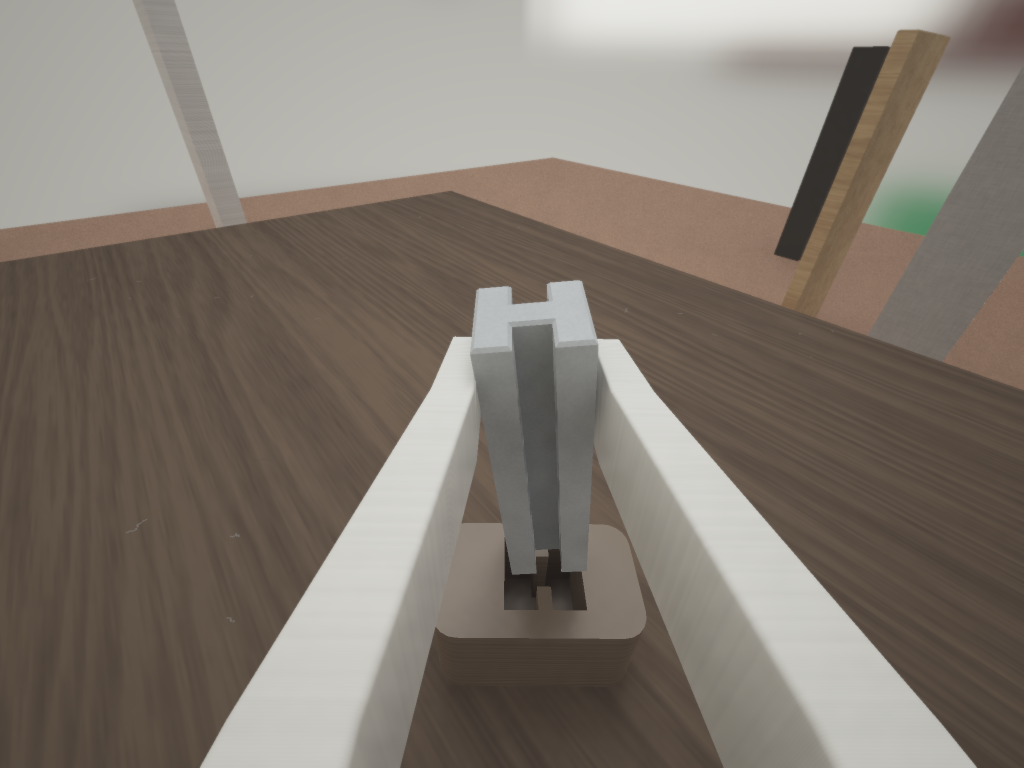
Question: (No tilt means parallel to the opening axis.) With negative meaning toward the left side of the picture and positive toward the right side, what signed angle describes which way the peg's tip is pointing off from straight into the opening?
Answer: +5.4°

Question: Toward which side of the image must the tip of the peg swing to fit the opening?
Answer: Left

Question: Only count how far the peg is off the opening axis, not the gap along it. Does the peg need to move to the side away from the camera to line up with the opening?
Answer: No

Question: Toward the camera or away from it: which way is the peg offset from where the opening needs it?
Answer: Away

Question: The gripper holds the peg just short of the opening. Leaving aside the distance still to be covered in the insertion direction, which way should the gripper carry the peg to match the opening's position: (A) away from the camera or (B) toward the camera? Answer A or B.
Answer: B

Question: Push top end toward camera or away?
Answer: away

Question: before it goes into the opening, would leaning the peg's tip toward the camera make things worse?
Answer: no

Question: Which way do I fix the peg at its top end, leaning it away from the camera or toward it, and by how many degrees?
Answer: Away from the camera, 6.3°
